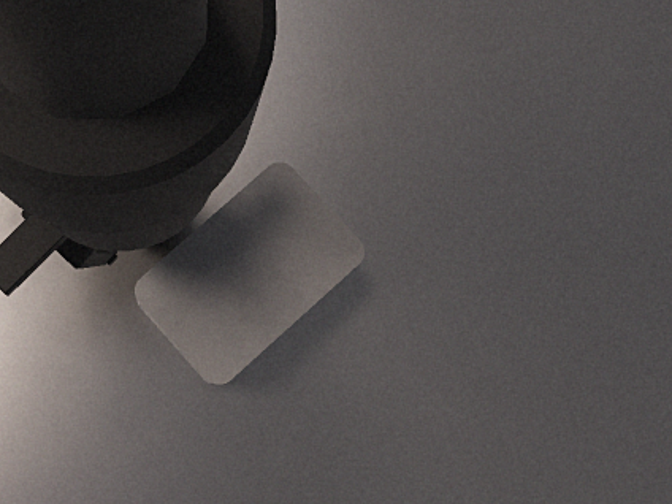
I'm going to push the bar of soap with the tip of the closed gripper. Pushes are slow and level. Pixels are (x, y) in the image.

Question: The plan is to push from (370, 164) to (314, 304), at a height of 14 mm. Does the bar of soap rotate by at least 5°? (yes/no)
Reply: yes
